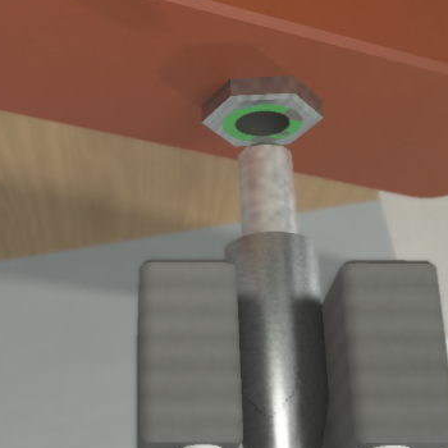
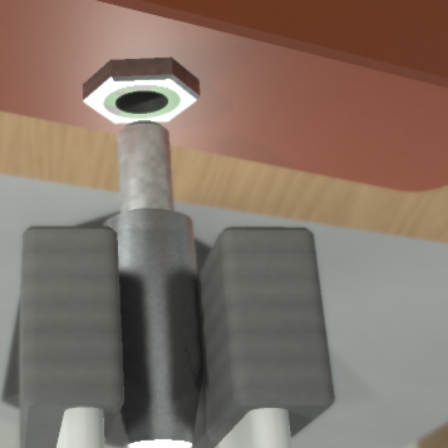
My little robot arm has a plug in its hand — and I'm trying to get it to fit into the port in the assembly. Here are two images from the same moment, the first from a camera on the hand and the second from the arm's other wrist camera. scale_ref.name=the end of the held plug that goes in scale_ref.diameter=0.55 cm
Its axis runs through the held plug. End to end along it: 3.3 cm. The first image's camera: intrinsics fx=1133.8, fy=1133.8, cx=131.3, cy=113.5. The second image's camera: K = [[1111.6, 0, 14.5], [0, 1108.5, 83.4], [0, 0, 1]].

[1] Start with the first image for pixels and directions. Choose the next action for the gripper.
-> It's lined up and straight, so guide it straight in.
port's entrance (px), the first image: (262, 123)
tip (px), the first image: (264, 149)
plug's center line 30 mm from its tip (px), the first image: (282, 445)
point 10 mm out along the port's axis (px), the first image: (267, 211)
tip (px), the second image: (142, 127)
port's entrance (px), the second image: (141, 102)
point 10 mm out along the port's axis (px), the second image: (146, 188)
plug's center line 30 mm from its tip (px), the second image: (158, 414)
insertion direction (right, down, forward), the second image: [0.00, -0.89, 0.46]
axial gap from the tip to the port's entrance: 3 mm
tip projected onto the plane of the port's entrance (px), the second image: (141, 102)
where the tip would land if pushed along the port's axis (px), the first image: (262, 123)

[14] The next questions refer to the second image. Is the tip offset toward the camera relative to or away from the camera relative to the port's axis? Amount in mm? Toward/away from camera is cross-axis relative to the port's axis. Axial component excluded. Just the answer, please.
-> 0 mm
